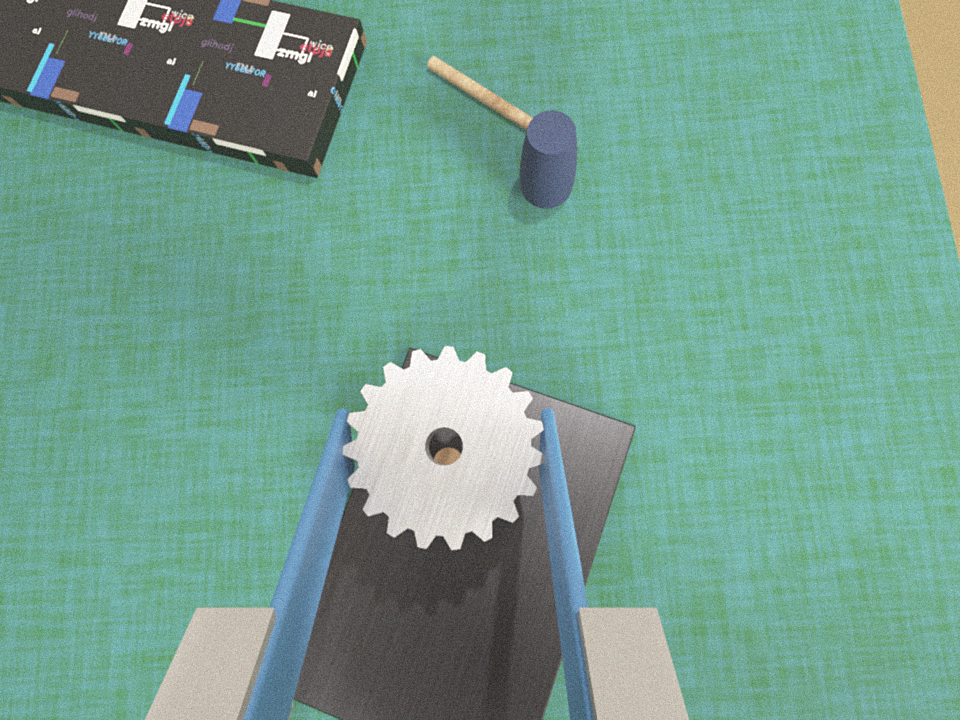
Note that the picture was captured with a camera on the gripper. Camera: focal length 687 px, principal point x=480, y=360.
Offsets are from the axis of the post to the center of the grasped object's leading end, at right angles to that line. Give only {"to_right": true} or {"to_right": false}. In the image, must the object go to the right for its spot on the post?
{"to_right": false}
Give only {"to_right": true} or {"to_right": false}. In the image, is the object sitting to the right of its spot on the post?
{"to_right": true}
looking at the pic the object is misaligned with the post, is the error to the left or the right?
to the right
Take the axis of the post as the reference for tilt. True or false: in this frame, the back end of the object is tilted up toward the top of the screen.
False
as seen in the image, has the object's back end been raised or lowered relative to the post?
it's been lowered.
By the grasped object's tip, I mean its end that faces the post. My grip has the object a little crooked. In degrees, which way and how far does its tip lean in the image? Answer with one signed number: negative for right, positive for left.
3°
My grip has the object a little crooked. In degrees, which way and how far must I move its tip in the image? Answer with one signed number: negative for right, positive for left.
-3°
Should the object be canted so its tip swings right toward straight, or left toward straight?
Right
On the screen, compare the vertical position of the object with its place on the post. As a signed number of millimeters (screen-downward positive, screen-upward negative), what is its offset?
-3.1 mm
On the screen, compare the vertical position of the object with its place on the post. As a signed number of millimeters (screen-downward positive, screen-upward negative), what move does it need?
+3.1 mm
